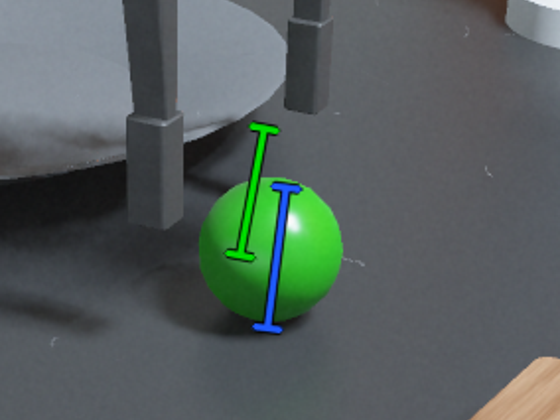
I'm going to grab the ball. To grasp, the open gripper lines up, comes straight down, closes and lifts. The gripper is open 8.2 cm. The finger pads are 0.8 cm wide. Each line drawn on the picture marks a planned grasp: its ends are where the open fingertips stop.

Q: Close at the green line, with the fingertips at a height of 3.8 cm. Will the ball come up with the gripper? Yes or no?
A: No
